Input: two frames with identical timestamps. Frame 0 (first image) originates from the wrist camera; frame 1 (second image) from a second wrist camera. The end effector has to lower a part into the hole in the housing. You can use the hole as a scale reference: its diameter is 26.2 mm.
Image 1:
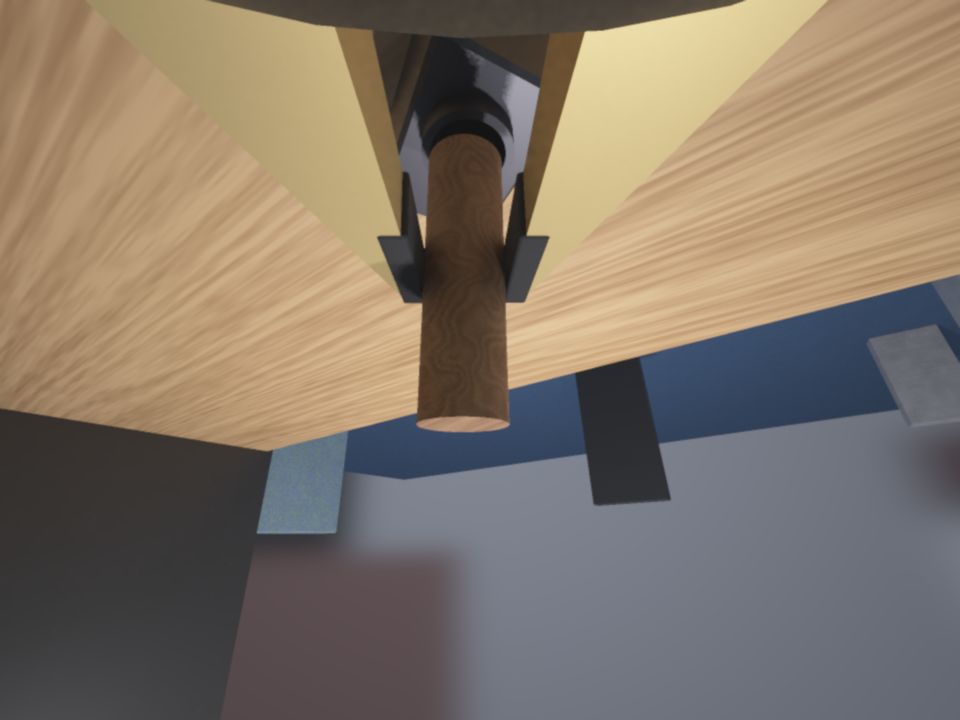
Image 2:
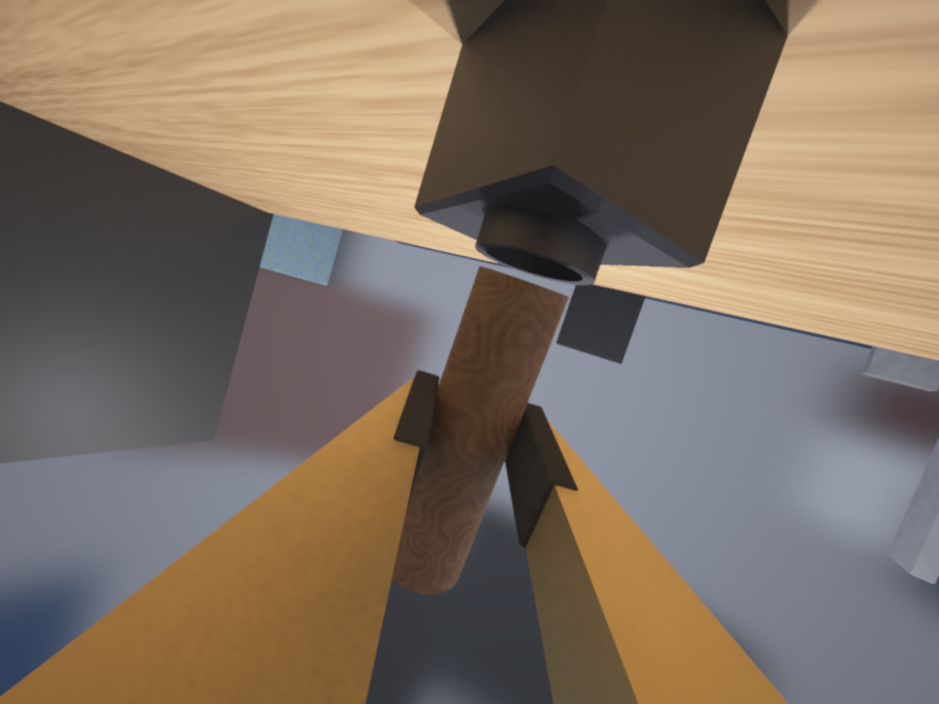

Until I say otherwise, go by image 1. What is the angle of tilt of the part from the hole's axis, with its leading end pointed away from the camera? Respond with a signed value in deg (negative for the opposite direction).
-6.1

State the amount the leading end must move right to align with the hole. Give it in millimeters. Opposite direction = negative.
1.1

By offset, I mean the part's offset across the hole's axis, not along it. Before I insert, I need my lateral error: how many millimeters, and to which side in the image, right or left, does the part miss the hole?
1.1 mm, left
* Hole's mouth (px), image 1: (468, 156)
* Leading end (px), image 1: (465, 165)
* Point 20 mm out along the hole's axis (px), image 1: (469, 198)
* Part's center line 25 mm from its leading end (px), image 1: (464, 226)
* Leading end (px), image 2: (523, 281)
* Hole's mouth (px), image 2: (533, 265)
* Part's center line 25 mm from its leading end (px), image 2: (491, 369)
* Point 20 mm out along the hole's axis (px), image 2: (509, 338)
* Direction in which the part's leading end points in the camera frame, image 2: [0.33, -0.93, -0.19]
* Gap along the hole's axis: 4.7 mm
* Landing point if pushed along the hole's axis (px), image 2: (529, 264)
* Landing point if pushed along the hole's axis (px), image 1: (465, 156)

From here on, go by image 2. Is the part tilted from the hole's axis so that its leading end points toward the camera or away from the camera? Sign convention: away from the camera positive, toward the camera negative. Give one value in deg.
-5.8

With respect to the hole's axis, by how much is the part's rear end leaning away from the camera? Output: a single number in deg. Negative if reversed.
5.8
